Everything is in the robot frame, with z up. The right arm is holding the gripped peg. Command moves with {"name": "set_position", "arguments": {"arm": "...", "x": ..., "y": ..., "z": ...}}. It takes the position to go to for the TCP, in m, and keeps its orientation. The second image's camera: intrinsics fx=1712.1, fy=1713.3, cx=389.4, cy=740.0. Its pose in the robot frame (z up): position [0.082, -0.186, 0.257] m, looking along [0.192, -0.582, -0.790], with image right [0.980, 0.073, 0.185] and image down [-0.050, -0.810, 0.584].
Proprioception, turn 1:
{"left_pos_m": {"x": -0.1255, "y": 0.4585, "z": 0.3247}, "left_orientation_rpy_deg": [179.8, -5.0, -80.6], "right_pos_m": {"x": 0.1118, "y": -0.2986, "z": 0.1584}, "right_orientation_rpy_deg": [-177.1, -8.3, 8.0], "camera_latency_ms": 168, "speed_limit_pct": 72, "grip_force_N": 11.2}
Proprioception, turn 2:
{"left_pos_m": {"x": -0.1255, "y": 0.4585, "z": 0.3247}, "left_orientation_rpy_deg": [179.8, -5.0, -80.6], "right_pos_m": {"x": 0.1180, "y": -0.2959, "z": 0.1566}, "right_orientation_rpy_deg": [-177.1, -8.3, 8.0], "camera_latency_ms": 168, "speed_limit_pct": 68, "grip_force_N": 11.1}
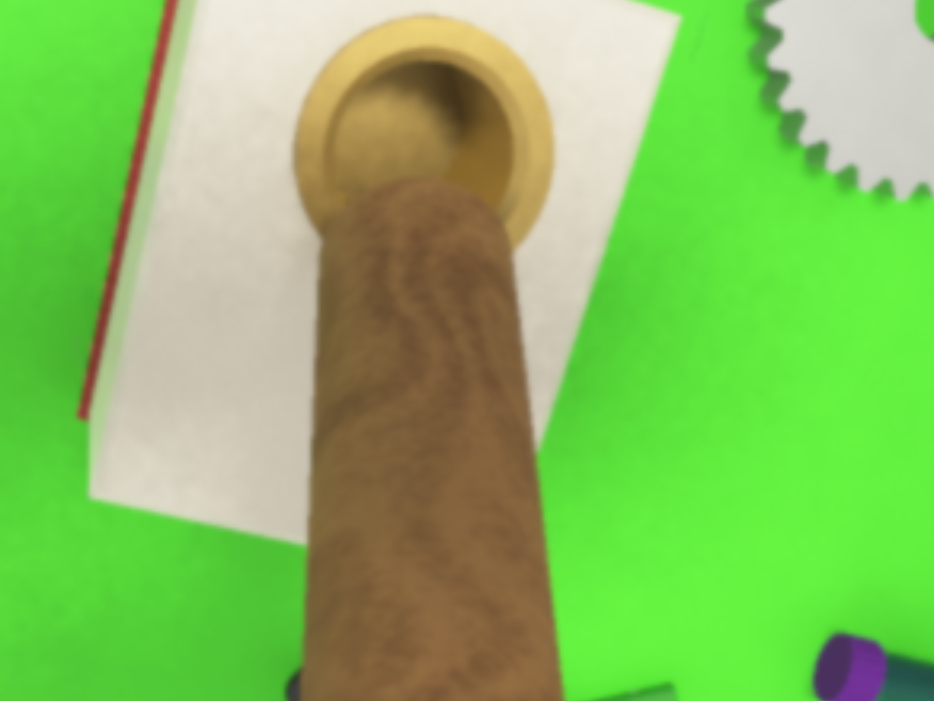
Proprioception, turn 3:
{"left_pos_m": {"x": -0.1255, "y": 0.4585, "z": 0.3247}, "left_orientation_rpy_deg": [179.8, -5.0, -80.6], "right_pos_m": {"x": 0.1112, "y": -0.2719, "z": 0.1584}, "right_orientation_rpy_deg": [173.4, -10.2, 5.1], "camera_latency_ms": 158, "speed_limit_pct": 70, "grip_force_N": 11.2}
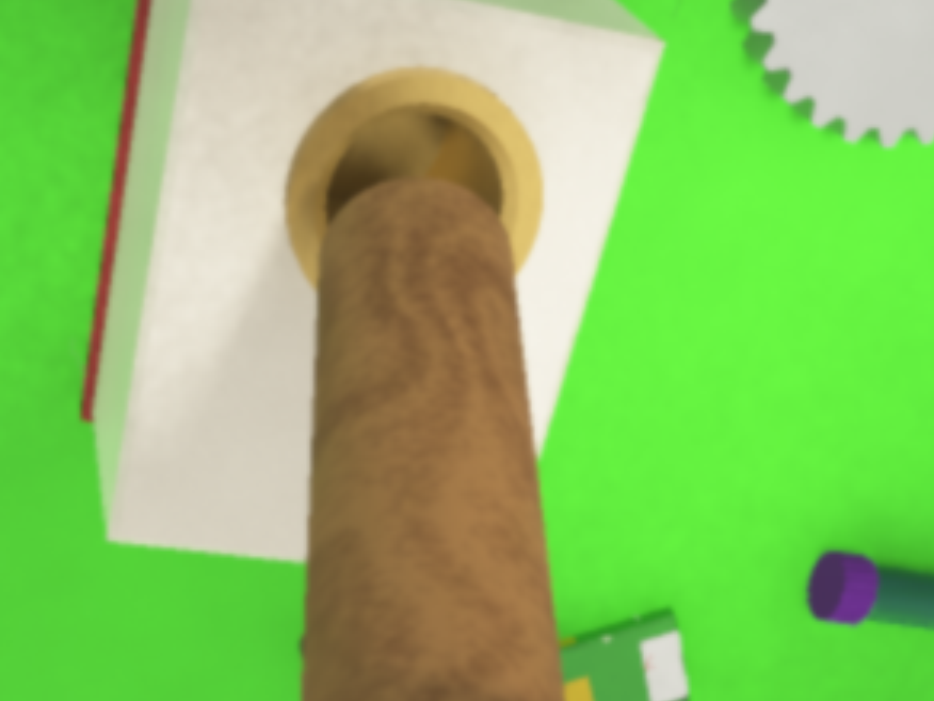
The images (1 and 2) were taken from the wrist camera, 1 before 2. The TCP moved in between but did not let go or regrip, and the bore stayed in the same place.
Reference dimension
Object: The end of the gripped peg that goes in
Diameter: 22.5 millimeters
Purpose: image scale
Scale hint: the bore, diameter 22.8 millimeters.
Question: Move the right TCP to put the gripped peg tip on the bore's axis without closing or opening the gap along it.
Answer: {"name": "set_position", "arguments": {"arm": "right", "x": 0.1156, "y": -0.2721, "z": 0.1584}}

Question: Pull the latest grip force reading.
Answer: 11.2 N

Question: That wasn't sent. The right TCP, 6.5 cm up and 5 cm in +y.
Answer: {"name": "set_position", "arguments": {"arm": "right", "x": 0.1112, "y": -0.2219, "z": 0.2234}}
